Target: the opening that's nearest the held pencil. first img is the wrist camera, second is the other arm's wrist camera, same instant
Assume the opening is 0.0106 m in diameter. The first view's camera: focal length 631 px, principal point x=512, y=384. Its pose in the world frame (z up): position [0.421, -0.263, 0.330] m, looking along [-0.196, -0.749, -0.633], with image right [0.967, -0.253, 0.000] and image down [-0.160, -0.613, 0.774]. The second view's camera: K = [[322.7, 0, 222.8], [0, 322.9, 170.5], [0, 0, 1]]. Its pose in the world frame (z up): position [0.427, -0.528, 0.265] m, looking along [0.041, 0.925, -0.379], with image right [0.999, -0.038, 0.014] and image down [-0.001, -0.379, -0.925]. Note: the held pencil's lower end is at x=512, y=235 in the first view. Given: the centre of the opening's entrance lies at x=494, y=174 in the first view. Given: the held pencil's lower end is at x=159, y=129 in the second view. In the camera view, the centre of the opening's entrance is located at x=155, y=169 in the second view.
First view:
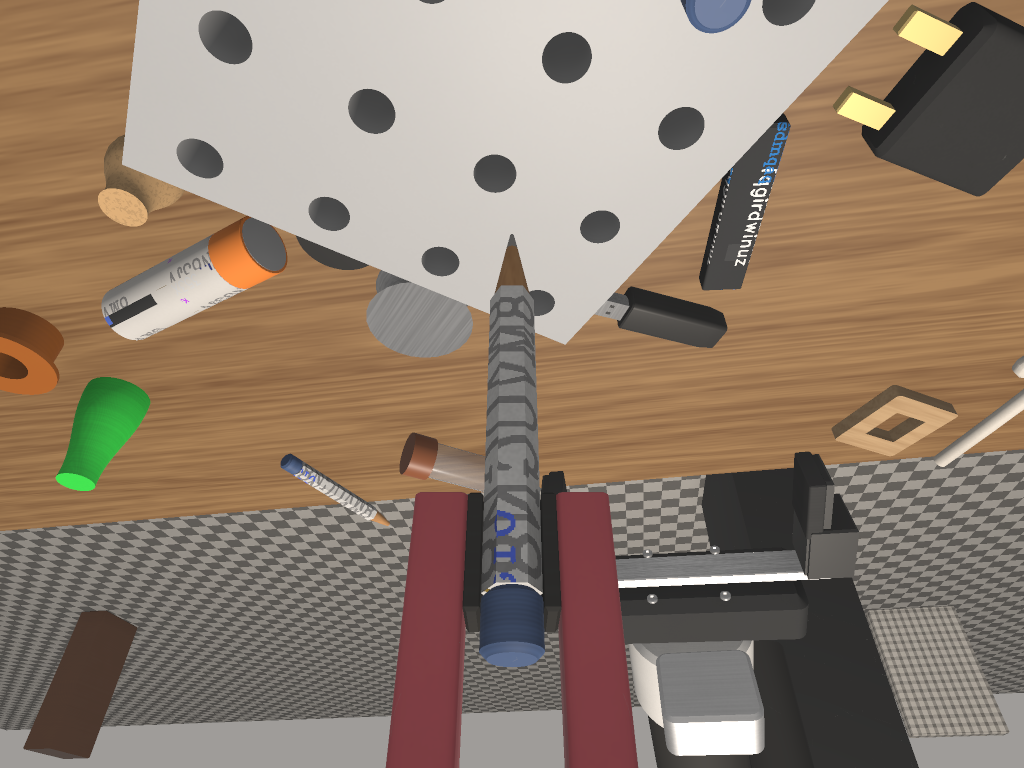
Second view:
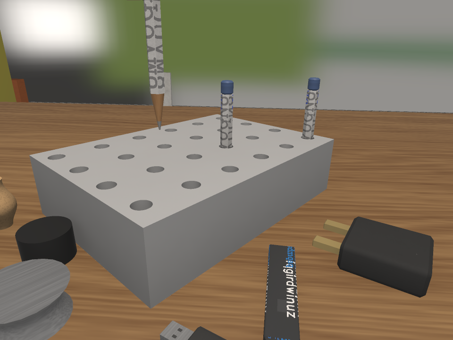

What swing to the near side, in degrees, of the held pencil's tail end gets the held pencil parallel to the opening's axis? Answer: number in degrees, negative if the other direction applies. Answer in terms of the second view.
0
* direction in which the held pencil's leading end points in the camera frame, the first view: [0.00, -0.77, 0.63]
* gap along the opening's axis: 24.7 mm
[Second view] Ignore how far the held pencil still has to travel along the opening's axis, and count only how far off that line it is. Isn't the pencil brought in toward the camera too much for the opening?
Yes
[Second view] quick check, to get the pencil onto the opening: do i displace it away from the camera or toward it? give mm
away from the camera, 1.4 mm
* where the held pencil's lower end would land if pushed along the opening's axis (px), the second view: x=162, y=169
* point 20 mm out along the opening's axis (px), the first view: x=493, y=224
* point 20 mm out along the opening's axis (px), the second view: x=153, y=137
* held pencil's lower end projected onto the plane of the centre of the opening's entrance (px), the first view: x=512, y=172
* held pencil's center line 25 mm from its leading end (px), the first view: x=512, y=315
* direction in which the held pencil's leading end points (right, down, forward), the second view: [-0.01, 0.93, 0.38]
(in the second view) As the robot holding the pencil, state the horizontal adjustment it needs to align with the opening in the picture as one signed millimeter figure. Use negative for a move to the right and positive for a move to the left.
+4.0 mm
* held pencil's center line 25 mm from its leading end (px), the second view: x=156, y=84
